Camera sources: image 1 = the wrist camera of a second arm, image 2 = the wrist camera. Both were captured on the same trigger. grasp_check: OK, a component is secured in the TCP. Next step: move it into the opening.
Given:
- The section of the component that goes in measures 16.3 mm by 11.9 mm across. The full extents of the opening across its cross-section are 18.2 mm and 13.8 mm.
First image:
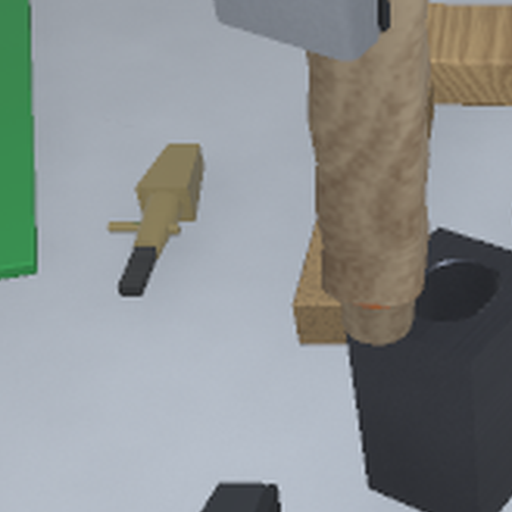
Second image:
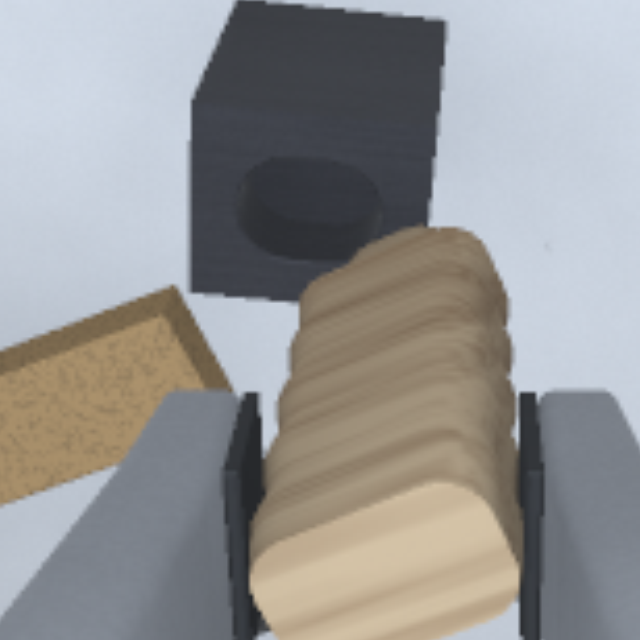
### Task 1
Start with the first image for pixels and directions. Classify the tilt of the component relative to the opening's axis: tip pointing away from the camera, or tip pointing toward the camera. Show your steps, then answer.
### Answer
If it were straight, the component would be seen about 53° from end-on
It's seen about 49° from end-on
Its tail end leans 53 - 49 = 4° toward the camera, so its tip points away from the camera
So: Away
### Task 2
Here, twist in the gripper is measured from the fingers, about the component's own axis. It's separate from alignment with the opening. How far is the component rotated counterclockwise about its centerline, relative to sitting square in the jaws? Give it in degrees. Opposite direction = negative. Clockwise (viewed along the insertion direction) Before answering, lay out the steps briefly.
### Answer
Across its tip, its midline runs from x=345, y=311 to x=412, y=315
Square in the fingers, that would run from x=349, y=303 to x=408, y=324
So it's rolled about 24° counterclockwise
So: 24
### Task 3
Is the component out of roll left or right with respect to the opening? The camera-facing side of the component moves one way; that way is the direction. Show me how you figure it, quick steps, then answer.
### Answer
Across its tip, its midline runs from x=345, y=311 to x=412, y=315
Matched to the opening, that would run from x=351, y=301 to x=406, y=326
So it's rolled about 29° right
So: Right
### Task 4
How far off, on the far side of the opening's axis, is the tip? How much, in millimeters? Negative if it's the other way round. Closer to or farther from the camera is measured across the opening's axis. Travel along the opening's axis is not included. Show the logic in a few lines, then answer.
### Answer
The first image: tip at x=378, y=313, opening at x=454, y=289
The second image: tip at x=406, y=274, opening at x=309, y=212
Let g be the gap along the axis, d the offset away from the first image's camera, and s the offset to the right in the first image
s ≈ -13.2 mm
In the first image it looks -3.4 mm out along the axis: 0.81 g + 0.59 d + 0.02 s = -3.4
In the second image it looks 13.9 mm across the axis (right is positive): -0.69 d - 0.72 s = 13.9
Solving: g = 0.8 mm, d = -6.4 mm
So: -6.4
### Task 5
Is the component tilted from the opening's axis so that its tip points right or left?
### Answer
Left
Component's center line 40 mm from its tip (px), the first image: x=371, y=101
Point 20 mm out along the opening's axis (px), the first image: x=448, y=189
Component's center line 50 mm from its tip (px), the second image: x=394, y=443
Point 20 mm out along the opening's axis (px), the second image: x=293, y=281
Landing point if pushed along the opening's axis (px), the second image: x=406, y=272
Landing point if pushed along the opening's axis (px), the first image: x=379, y=317
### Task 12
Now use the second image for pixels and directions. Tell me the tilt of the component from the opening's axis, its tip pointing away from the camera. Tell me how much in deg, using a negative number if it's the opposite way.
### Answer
5
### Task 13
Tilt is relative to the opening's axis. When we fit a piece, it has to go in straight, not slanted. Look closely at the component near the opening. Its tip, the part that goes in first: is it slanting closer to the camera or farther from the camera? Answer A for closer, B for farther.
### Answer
B
